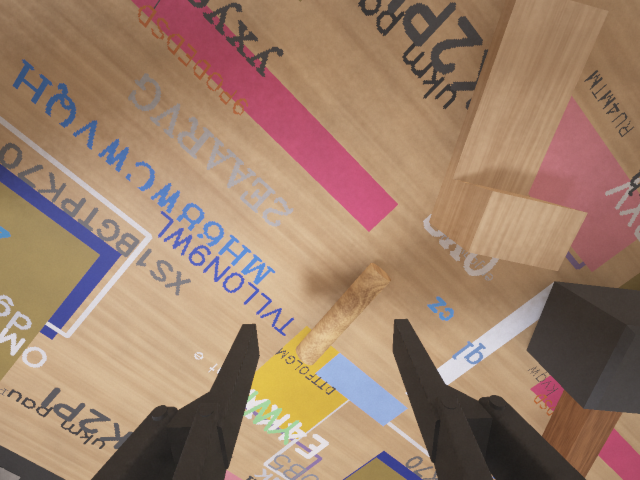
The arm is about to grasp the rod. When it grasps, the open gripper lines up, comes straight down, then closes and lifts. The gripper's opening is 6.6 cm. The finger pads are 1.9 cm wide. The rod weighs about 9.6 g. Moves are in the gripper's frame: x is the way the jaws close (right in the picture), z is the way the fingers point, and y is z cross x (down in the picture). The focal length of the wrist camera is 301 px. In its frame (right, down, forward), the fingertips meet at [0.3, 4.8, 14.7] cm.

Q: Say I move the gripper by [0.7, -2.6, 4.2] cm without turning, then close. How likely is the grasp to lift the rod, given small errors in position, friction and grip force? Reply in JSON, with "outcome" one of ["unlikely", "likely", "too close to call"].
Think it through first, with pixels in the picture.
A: Open fingertips: [278, 258] and [390, 254]
Their height above the table: 1.2 cm
Way in: clear.
The fingers overlap it by 0.3 cm from their tips.
They only catch its edge, so the first finger pushes it aside.
Answer: {"outcome": "unlikely"}
